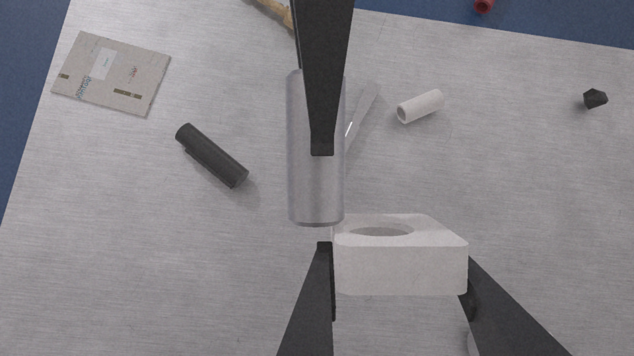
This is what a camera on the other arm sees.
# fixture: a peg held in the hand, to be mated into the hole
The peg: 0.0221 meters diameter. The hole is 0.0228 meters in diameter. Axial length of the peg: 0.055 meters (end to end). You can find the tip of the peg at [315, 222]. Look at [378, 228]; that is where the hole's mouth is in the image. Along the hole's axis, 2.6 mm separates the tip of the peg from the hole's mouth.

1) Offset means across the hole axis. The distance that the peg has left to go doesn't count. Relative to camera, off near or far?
Near
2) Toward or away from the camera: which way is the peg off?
Toward the camera
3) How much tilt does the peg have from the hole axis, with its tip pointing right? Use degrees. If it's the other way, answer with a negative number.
0.0
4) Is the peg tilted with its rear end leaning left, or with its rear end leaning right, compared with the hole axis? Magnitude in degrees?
0.0°
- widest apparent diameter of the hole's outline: 61 px
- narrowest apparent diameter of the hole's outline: 13 px
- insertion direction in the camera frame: [0.00, 1.00, 0.09]
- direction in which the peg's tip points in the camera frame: [0.00, 1.00, 0.09]
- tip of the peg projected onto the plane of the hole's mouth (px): [315, 228]
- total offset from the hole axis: 24 mm
